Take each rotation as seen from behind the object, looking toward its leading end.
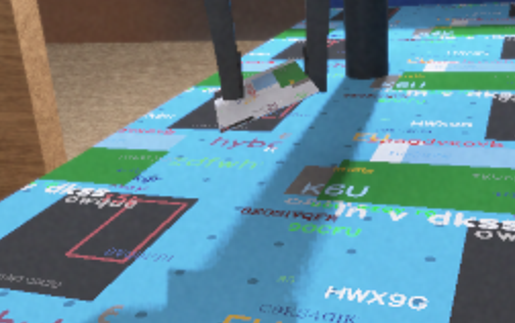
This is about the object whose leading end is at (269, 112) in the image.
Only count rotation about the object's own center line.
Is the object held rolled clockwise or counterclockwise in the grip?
Clockwise

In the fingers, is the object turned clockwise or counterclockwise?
Clockwise
